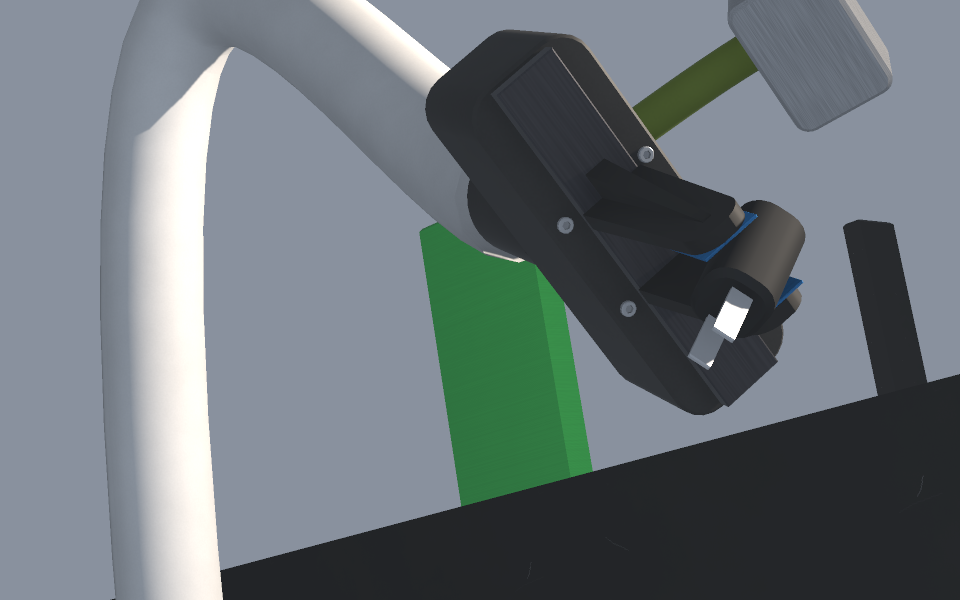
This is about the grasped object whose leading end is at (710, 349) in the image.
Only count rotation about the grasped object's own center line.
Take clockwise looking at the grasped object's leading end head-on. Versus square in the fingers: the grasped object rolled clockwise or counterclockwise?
counterclockwise
